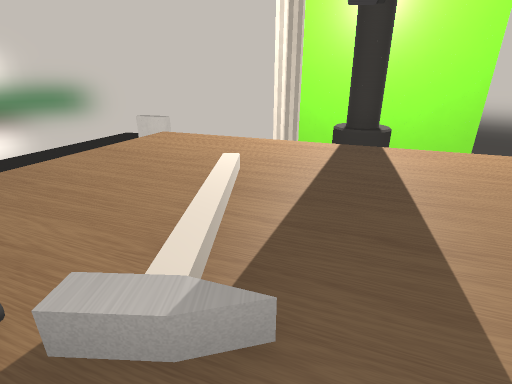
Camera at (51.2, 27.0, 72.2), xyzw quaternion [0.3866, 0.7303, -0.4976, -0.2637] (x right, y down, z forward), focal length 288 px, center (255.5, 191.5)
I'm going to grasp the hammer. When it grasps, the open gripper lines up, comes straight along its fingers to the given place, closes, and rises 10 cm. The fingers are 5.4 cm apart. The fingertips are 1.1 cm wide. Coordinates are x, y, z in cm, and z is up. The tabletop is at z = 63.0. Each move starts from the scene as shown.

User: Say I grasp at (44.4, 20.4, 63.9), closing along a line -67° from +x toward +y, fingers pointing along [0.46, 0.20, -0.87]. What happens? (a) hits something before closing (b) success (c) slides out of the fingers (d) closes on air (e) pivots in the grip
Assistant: a

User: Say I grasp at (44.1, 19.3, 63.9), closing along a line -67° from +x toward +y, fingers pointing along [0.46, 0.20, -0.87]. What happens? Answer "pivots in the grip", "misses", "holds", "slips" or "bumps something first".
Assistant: holds

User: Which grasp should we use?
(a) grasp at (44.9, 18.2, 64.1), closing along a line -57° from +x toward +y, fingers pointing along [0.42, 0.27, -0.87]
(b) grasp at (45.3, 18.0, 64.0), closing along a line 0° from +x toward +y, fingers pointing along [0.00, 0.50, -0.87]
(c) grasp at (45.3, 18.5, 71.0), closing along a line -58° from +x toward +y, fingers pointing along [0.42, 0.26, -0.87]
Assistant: (a)

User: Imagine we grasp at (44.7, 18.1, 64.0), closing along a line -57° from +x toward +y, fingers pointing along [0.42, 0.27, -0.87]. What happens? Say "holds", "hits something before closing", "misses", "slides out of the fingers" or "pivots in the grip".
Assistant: holds

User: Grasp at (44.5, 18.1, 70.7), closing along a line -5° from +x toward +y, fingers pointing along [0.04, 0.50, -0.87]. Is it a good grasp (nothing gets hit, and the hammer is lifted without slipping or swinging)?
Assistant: No

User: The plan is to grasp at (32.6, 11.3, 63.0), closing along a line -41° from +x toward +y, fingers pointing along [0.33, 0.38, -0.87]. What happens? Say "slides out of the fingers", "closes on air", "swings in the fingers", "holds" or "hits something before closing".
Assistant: hits something before closing
